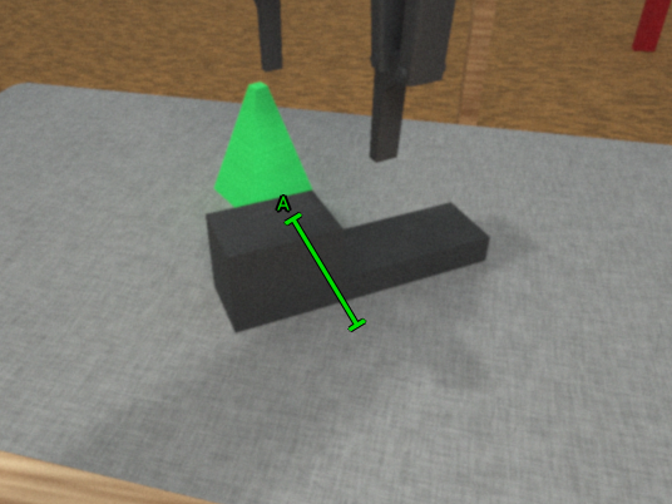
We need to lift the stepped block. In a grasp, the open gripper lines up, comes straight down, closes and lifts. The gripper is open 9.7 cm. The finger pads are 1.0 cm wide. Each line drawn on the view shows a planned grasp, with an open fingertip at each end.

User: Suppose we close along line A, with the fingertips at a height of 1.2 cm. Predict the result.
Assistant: It's held firmly, and lifts cleanly.
